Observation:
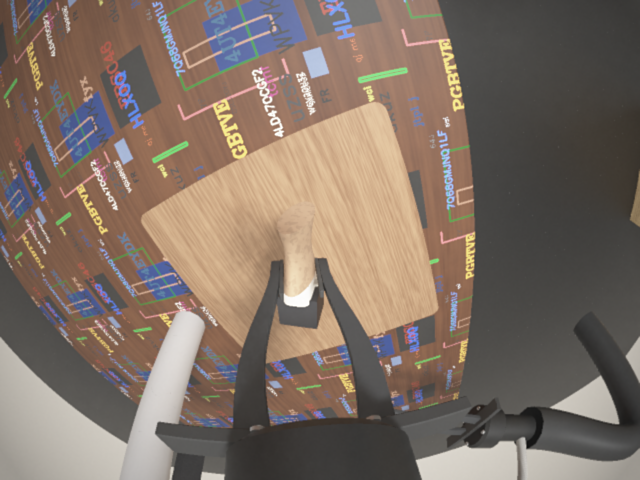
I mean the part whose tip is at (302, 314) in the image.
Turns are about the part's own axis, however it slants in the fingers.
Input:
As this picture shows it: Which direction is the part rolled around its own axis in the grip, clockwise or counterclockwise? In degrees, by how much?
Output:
Clockwise, 17 degrees
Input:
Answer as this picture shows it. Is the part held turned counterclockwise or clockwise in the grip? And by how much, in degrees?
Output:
Clockwise, 17 degrees
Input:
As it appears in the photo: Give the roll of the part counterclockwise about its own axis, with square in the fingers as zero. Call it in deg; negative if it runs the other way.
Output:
-17
